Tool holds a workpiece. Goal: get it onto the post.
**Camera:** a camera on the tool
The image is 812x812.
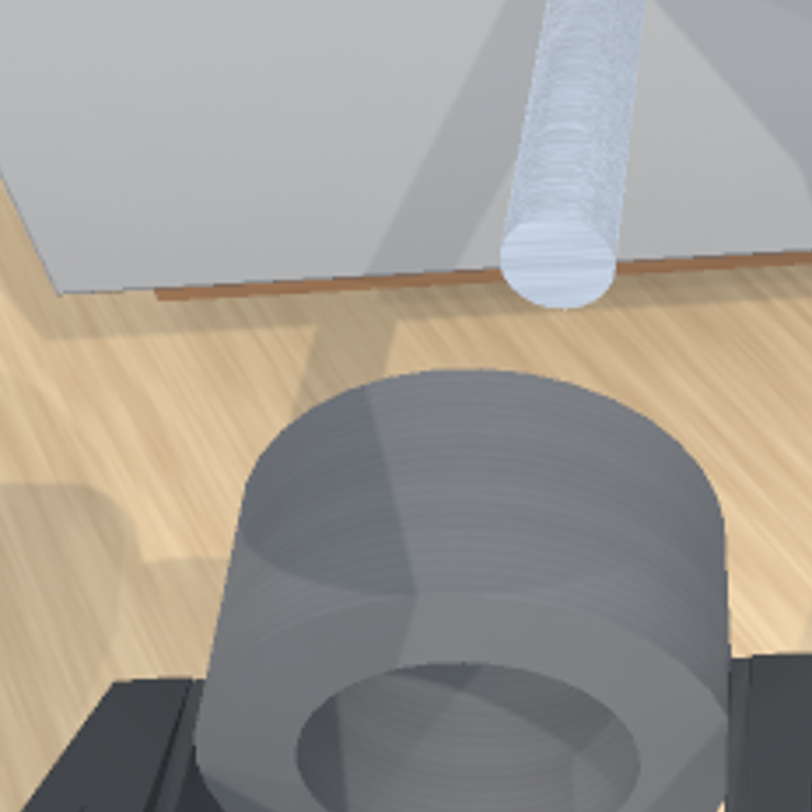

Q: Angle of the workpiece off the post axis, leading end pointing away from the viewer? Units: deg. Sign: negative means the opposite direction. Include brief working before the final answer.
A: If it were straight, the workpiece would be seen about 48° from end-on
It's seen about 49° from end-on
Its back end leans 49 - 48 = 1° away from the viewer, so its leading end points toward the viewer
=> -1
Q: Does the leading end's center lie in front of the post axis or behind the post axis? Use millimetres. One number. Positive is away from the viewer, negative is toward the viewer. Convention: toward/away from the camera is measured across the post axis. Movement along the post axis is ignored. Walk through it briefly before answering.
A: Leading end at x=486, y=539, post at x=557, y=264
Gap along the axis ≈ 24.3 mm
Pushed straight on, it lands at x=544, y=190
Its miss has a component of 70.0 px toward the viewer
Scale that way ≈ 15.5 px/mm
Offset = 70.0 / 15.5 = 4.5 mm
=> -4.5
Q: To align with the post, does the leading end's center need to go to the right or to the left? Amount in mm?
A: 1.2 mm right
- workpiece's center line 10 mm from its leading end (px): x=471, y=739
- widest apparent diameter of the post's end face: 116 px
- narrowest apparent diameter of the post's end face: 90 px
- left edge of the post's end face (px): x=500, y=253
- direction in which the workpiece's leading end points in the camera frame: [-0.04, -0.75, 0.66]
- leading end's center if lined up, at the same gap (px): x=505, y=613
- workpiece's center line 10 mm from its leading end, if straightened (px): x=454, y=735
